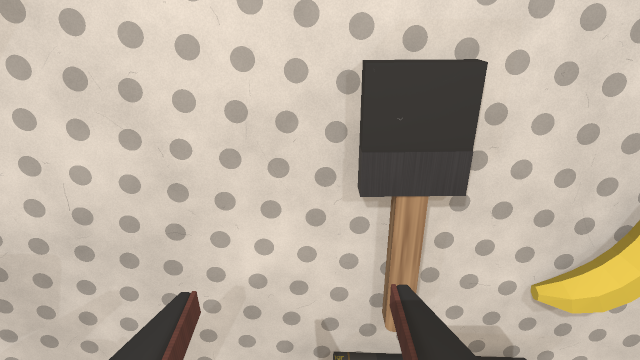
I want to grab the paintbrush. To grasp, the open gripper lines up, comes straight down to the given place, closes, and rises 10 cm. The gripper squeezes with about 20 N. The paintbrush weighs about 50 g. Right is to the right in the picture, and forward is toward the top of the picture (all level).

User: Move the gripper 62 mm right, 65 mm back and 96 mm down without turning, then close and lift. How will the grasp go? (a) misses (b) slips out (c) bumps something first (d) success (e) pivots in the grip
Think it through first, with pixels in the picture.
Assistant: Open fingertips: (350, 273) and (449, 269)
Their height above the table: 2 mm
Way in: clear.
The fingers overlap it by 10 mm from their tips.
Width at the pads: 17 mm
Once gripped, the pads press on it head-on.
Weight: about 50 g
Center of mass: (411, 182), 65 mm horizontally from the middle of where it's gripped
The pads can hold that.
Answer: d

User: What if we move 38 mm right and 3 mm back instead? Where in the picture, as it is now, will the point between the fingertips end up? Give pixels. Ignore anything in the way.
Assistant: (407, 303)
